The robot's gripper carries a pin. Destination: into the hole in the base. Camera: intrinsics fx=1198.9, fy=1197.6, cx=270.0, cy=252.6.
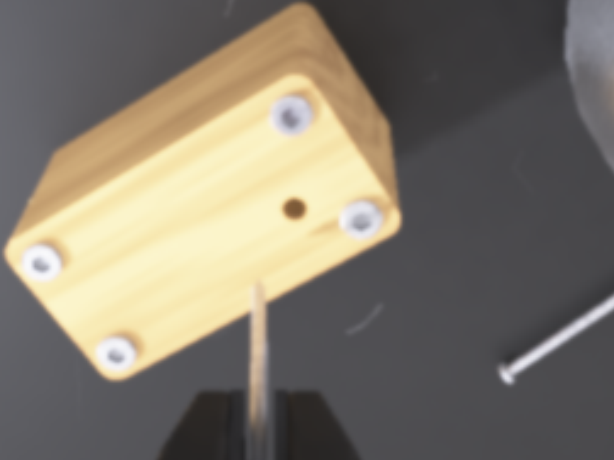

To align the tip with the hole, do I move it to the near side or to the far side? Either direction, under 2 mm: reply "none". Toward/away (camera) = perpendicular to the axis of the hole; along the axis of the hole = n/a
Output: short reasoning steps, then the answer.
Tip at (259, 278), hole at (294, 209)
Gap along the axis ≈ 8.2 mm
Pushed straight in, it lands at (261, 254)
Its miss has a component of 47.8 px to the far side
Scale that way ≈ 5.32 px/mm
Offset = 47.8 / 5.32 = 9.0 mm
Answer: near side

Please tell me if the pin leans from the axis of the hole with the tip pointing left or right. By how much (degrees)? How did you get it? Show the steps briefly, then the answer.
Tip at (259, 278)
30 mm back along its center line: (258, 388)
If it were straight, that would be at (248, 383)
The difference has a component of 10.9 px right
At about 7.11 px/mm, that's 10.9 / 7.11 = 1.5 mm
Its tail end leans asin(1.5 / 30) = 3° that way, so its tip points left
Answer: left, 3 degrees

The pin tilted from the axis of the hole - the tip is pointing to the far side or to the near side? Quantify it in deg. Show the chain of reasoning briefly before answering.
If it were straight, the pin would be seen about 30° from end-on
It's seen about 31° from end-on
Its tail end leans 31 - 30 = 1° to the far side, so its tip points to the near side
Answer: near side, 1 degree

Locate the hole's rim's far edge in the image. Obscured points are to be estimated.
(293, 220)

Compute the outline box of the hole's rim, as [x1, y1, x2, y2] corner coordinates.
[281, 197, 307, 220]

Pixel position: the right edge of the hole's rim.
(307, 210)

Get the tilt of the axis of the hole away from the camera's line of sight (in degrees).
26 degrees

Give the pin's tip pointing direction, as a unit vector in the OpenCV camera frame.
[-0.01, -0.50, 0.87]

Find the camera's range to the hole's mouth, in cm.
19.8 cm

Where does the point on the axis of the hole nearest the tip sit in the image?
(293, 232)
